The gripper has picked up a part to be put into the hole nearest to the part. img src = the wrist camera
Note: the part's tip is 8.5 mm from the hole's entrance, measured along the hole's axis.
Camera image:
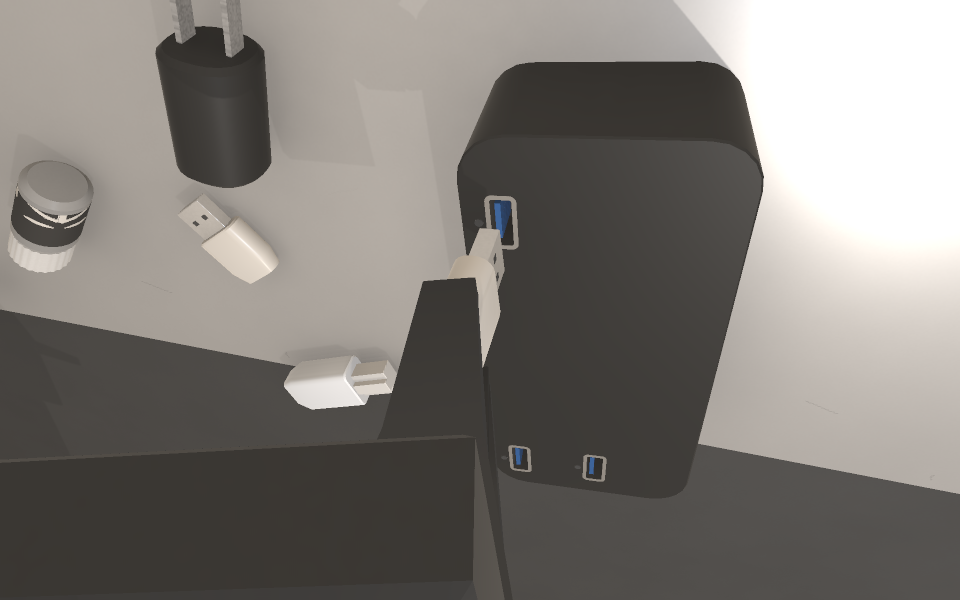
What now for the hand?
Tilt the part's tail end 2° right and 5° to the near side, pivoting on its leading end. Move the part 1.0 mm to the near side. Then slide it straight in.

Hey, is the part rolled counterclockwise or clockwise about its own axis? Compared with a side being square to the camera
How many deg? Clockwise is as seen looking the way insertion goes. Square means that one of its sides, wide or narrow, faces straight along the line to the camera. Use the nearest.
Counterclockwise, 21°

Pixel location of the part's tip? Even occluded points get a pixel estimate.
(492, 249)

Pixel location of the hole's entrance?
(501, 223)

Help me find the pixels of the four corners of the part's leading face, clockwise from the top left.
(479, 227), (499, 228), (505, 270), (485, 268)

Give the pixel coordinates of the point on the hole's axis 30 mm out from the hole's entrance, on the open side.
(474, 314)

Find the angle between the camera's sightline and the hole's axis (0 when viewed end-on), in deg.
37°

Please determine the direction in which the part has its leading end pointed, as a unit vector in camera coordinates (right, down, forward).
[0.26, -0.71, 0.65]

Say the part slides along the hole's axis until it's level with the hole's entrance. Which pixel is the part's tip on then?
(499, 226)

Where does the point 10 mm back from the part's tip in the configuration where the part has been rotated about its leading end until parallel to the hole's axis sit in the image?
(483, 279)
